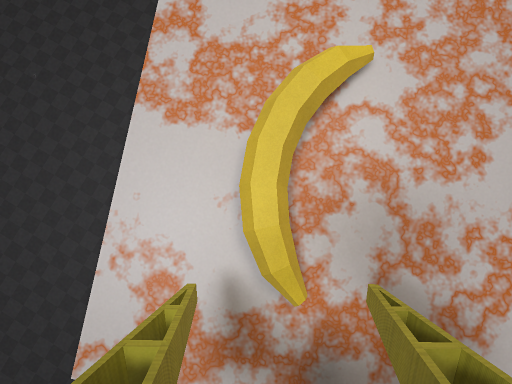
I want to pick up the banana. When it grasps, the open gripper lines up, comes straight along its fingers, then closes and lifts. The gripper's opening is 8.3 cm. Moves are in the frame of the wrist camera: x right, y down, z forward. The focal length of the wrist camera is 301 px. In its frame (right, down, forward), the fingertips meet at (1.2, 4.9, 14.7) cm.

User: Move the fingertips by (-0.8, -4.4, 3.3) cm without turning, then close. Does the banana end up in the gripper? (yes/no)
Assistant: yes

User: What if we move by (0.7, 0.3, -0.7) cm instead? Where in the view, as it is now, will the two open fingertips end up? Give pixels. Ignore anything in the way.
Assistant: (209, 303) and (388, 304)
